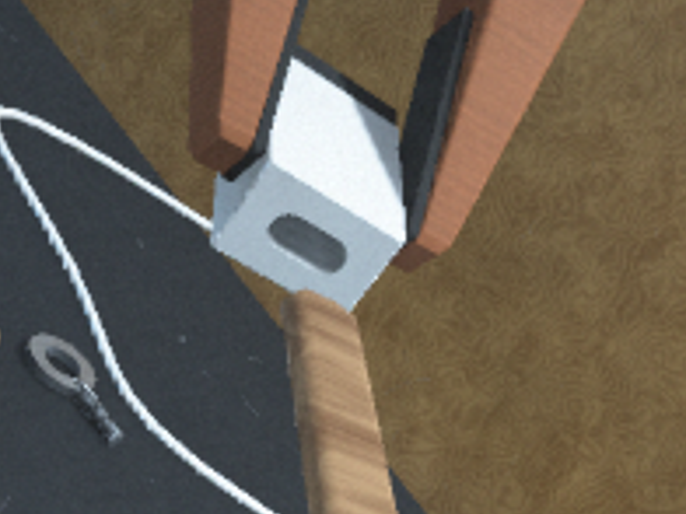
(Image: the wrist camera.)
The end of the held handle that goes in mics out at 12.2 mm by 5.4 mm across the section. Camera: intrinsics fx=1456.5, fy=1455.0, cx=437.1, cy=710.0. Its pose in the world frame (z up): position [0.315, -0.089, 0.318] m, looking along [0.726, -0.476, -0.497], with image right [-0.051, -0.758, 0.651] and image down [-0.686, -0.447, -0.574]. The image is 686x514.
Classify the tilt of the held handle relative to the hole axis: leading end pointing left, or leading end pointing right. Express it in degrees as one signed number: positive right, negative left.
-5

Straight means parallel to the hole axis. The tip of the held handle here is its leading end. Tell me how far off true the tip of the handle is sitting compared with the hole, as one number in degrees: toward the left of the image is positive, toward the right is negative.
5°

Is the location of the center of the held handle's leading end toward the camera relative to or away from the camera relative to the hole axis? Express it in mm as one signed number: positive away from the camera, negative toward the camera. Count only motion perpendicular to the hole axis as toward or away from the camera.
-0.9

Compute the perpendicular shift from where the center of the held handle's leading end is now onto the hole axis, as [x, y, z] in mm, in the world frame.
[0.1, 0.6, -1.5]

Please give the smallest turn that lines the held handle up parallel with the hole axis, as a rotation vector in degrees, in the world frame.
[1, -7, -2]

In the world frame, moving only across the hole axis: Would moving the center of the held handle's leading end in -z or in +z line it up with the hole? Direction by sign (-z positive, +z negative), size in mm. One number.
1.5

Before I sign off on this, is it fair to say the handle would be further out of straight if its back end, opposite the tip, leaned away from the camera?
No

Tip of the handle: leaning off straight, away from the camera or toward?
Away

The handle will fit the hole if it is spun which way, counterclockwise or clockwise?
clockwise

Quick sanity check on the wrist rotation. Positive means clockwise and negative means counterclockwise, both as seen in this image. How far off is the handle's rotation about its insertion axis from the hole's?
-5°

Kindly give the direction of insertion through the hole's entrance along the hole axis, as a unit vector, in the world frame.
[0.99, 0.07, 0.08]

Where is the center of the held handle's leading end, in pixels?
(316, 304)

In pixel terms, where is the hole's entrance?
(308, 244)

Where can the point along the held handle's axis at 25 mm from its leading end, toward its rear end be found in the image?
(333, 397)

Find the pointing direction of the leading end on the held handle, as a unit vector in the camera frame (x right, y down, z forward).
[-0.15, -0.71, 0.69]

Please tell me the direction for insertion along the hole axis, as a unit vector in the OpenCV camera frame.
[-0.05, -0.76, 0.65]

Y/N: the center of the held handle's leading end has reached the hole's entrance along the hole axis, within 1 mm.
no

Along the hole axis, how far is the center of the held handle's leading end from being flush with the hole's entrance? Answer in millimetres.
17.4 mm

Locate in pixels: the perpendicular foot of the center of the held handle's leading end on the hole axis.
(307, 308)

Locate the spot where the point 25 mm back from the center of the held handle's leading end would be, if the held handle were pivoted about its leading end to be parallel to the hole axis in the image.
(316, 408)

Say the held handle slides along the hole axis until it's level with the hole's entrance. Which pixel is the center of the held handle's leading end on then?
(317, 240)
